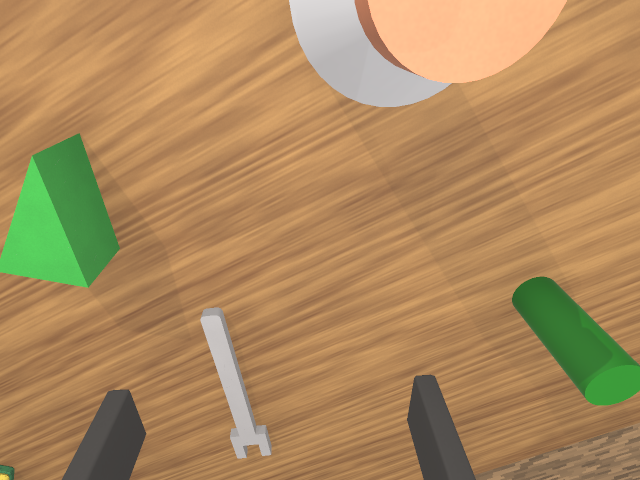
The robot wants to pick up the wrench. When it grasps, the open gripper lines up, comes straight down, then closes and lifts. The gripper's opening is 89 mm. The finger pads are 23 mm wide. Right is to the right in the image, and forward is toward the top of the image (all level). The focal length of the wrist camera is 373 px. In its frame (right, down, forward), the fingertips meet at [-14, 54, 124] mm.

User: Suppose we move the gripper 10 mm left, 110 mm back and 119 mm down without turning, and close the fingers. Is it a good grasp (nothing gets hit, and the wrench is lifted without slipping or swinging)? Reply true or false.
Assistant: false
